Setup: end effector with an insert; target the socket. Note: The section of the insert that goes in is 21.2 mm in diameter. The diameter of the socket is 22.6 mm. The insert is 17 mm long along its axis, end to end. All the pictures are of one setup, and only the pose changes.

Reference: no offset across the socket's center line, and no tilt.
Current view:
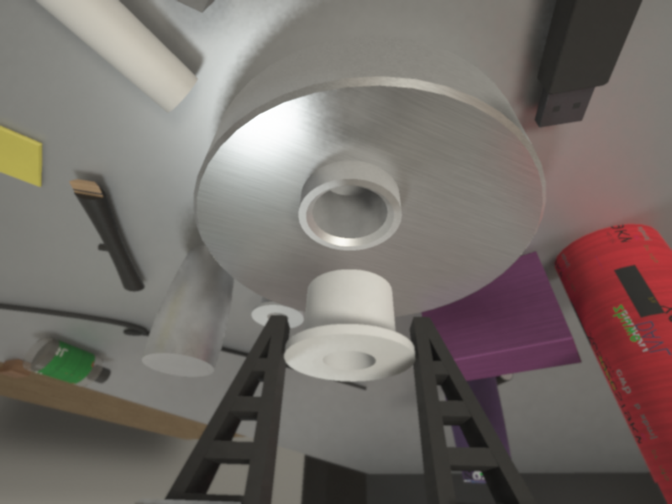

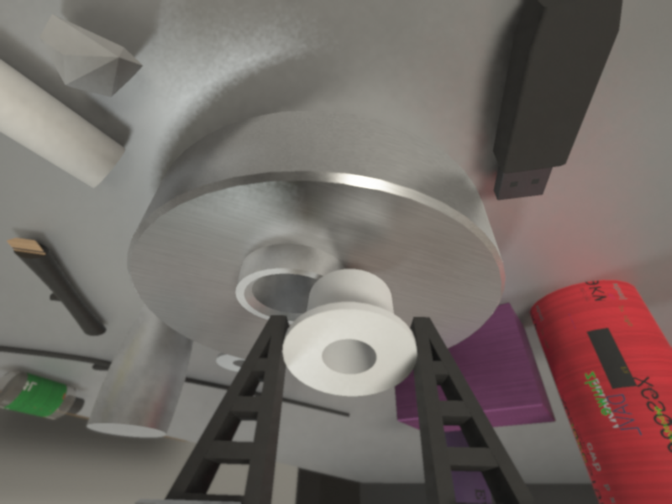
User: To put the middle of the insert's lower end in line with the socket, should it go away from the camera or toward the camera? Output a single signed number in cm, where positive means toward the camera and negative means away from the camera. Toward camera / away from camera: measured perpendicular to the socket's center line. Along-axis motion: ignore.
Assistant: -0.68

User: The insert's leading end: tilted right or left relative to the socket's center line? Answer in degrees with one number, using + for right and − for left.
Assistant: 2
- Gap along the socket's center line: 0.33 cm

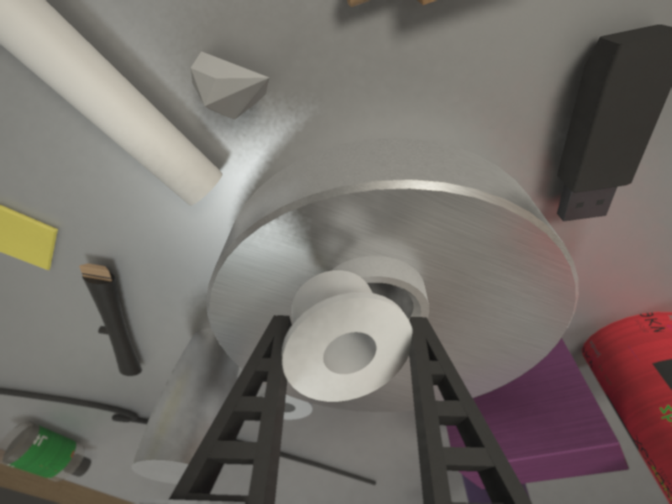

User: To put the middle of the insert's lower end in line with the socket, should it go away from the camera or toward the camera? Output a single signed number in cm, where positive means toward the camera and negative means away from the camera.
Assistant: -0.83

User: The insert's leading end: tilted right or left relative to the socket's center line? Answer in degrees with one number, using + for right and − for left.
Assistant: -16
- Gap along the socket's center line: 0.38 cm

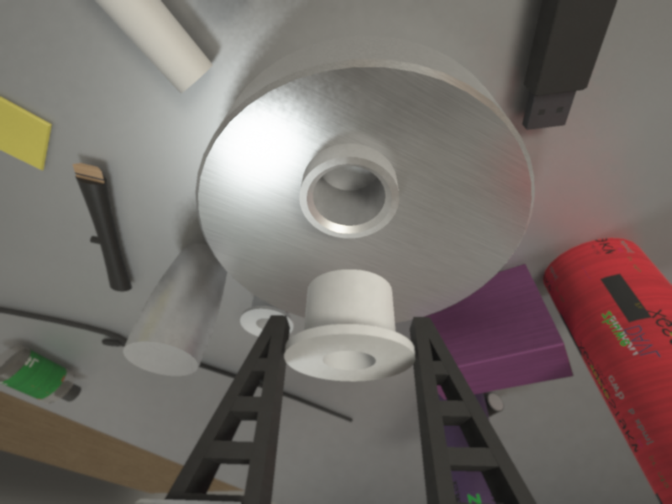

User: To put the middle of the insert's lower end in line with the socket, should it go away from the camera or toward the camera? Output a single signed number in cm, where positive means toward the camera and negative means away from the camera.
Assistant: 0.49

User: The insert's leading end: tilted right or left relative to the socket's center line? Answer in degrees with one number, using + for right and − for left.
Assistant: -1
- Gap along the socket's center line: 3.17 cm

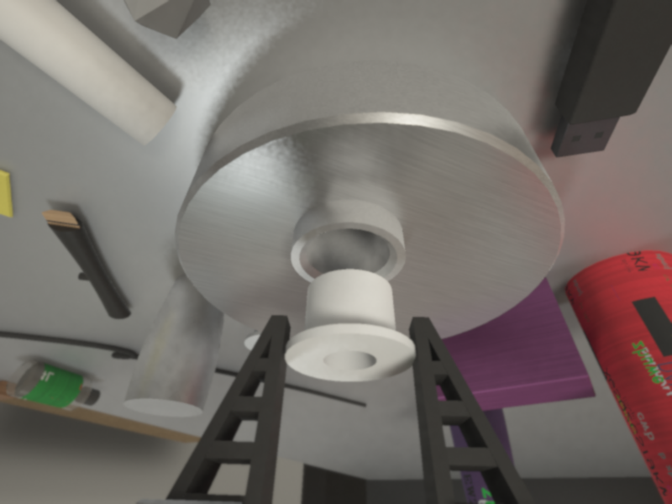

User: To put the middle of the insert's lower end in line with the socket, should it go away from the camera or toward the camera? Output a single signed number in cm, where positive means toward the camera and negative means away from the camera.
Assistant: 0.05

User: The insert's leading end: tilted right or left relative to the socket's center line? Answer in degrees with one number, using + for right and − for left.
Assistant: 0
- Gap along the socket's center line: 0.98 cm
